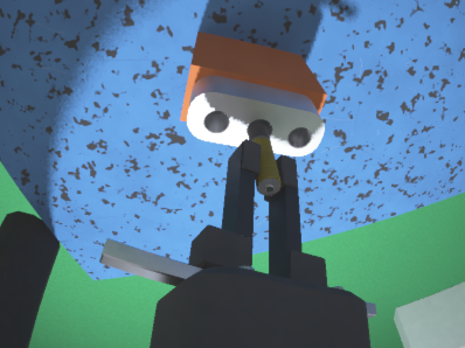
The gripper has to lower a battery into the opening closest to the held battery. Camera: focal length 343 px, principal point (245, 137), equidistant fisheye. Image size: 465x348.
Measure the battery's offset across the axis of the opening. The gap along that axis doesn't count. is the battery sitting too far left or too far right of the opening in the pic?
too far left
